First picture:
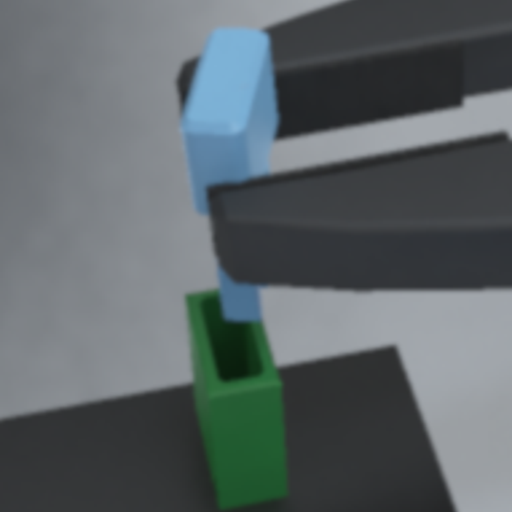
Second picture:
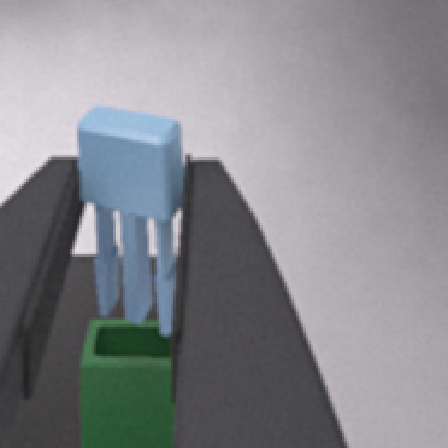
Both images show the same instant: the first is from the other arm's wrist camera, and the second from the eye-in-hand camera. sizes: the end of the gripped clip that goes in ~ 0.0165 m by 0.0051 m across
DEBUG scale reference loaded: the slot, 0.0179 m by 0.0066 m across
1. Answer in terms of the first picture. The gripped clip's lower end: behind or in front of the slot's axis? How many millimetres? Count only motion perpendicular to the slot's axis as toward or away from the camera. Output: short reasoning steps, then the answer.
The first picture: lower end at (252, 281), slot at (231, 335)
The second picture: lower end at (139, 314), slot at (139, 341)
Let g be the gap along the axis, d the offset away from the first picture's camera, and s the offset to the right in the first picture
s ≈ 3.5 mm
In the first picture it looks 7.3 mm out along the axis: 0.72 g + 0.69 d - 0.01 s = 7.3
In the second picture it looks 0.1 mm across the axis (right is positive): 0.97 d - 0.26 s = 0.1
Solving: g = 9.2 mm, d = 1.0 mm
=> 1.0 mm behind
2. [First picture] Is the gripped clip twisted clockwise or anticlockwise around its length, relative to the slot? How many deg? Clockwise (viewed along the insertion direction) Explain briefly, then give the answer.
Across its lower end, its midline runs from (234, 280) to (270, 282)
Matched to the slot, that would run from (234, 285) to (270, 277)
So it's rolled about 21° clockwise
=> 21° clockwise
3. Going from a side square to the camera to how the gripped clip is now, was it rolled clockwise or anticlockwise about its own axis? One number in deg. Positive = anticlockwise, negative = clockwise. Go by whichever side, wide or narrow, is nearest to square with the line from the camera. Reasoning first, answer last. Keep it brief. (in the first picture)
Across its lower end, its midline runs from (234, 280) to (270, 282)
Square to the camera, that would run from (234, 283) to (270, 278)
So it's rolled about 15° clockwise
=> -15
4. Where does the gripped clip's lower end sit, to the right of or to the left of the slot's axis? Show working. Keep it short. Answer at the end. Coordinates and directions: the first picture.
Lower end at (252, 281), slot at (231, 335)
Gap along the axis ≈ 9.1 mm
Pushed straight in, it lands at (255, 328)
Its miss has a component of 25.0 px to the right
Scale that way ≈ 7.06 px/mm
Offset = 25.0 / 7.06 = 3.5 mm
=> Right
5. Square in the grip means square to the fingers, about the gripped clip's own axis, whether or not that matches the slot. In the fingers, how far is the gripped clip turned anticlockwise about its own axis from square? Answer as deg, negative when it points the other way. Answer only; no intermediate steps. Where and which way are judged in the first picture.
-21
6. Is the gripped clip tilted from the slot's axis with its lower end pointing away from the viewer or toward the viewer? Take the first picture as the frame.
Away
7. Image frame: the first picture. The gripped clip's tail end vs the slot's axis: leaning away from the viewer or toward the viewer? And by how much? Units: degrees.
4° toward
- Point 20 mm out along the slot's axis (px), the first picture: (222, 229)
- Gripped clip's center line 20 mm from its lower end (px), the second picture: (133, 210)
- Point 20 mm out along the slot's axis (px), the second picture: (138, 244)
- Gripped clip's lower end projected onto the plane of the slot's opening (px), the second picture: (139, 359)
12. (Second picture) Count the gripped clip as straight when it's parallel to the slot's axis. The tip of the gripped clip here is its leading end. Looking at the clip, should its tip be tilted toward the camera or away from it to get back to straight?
away
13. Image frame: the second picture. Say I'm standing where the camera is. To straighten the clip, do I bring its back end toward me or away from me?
Toward
